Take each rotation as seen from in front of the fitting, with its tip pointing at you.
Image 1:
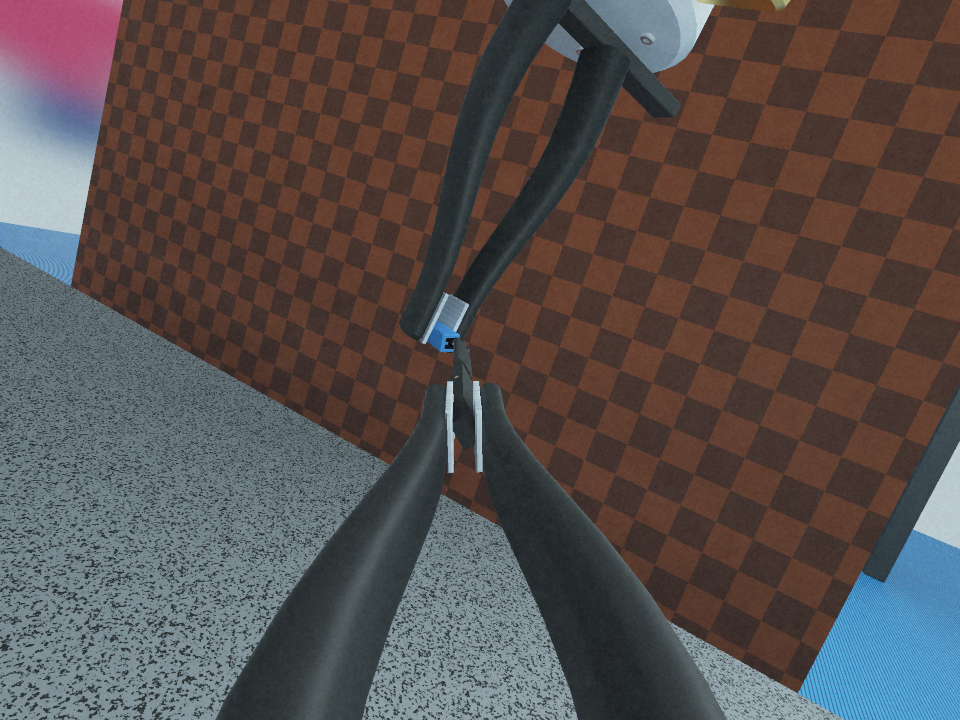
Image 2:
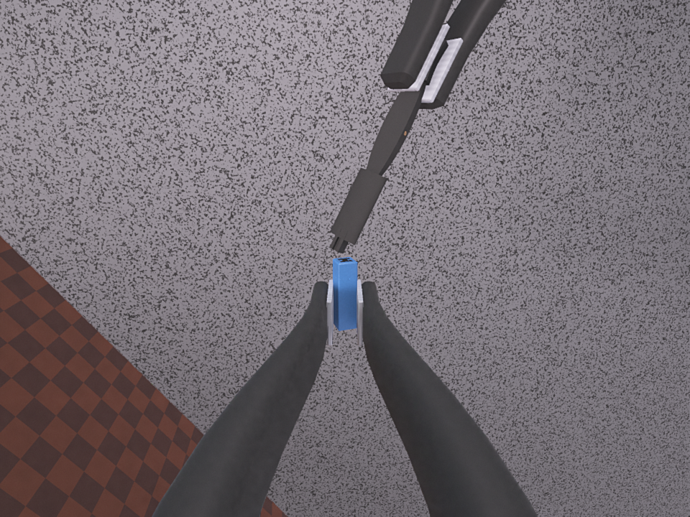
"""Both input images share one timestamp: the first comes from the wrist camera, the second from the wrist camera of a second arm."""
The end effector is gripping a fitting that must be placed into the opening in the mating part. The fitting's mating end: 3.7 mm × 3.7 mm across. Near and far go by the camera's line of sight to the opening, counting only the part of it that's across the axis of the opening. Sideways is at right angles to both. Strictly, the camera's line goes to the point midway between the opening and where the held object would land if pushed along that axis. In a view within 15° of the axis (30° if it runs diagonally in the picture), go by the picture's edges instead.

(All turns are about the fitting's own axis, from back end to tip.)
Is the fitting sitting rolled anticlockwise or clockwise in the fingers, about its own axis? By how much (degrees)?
27° clockwise

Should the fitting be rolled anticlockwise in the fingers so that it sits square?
yes
